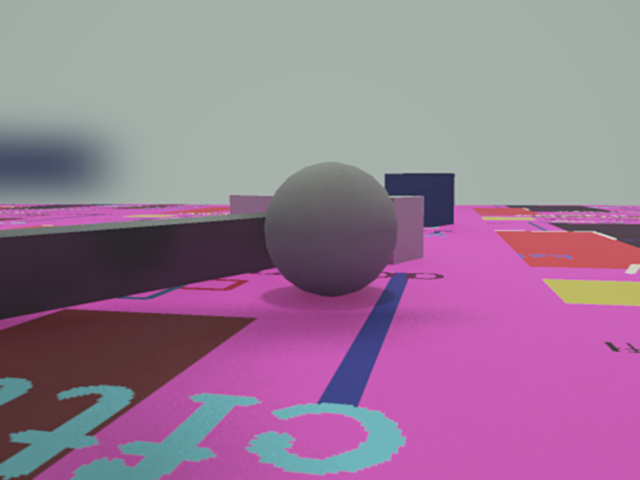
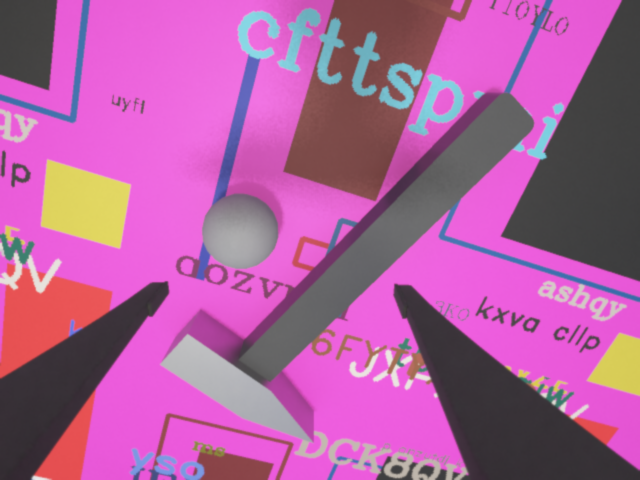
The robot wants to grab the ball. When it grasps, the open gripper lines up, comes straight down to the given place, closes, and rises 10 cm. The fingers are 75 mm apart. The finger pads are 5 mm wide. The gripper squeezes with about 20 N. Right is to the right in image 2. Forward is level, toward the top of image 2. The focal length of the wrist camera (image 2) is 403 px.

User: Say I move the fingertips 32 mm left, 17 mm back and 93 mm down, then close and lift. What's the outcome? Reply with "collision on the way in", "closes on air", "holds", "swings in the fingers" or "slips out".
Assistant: holds

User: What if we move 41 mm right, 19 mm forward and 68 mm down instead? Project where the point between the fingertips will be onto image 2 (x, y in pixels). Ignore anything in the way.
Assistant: [377, 187]

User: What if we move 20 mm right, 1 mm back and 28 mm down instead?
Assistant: [337, 258]
